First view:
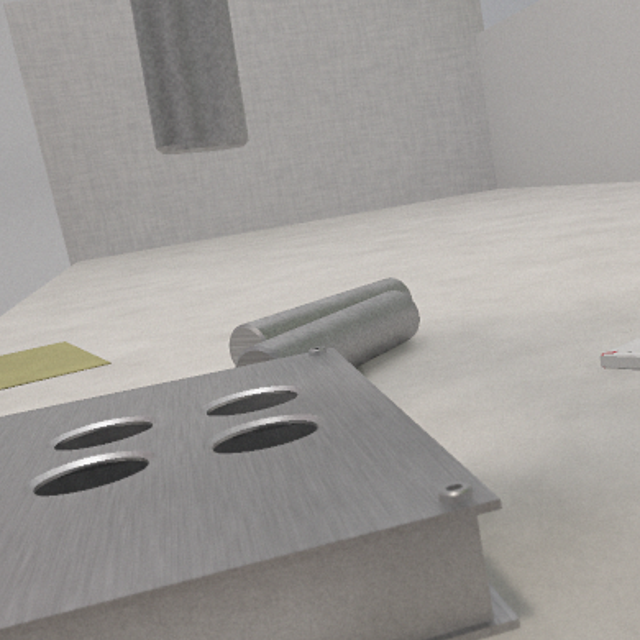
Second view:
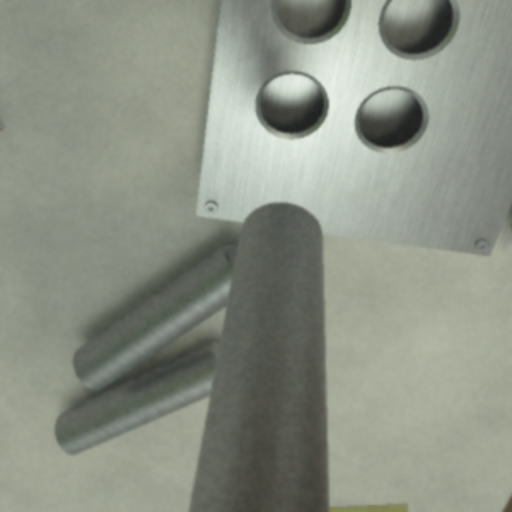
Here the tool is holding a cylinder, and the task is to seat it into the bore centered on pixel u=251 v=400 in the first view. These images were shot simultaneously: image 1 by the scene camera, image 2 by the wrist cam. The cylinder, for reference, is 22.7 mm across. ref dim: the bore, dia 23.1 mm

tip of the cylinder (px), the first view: (203, 149)
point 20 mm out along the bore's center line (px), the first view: (234, 323)
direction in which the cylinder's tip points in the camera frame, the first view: [0.11, 0.97, 0.22]
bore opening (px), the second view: (291, 106)
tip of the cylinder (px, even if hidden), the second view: (281, 234)
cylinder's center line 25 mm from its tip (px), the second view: (276, 293)
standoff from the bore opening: 62.4 mm
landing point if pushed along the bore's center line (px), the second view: (280, 137)
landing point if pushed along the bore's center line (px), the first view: (255, 389)

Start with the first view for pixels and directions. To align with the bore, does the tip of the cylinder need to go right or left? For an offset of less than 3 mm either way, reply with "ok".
ok

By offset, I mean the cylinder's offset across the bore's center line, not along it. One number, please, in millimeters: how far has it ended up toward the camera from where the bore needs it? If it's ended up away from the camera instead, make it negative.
-12.7 mm

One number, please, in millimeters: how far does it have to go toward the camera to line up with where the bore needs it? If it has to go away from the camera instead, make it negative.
+12.7 mm

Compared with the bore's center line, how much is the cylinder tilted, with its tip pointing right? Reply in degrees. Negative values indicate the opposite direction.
-3.1

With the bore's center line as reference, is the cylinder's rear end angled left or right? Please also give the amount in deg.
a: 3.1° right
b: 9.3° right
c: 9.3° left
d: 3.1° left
a

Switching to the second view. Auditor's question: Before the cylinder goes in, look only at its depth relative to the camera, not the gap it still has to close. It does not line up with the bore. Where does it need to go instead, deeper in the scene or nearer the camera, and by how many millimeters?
Nearer the camera, 12.0 mm
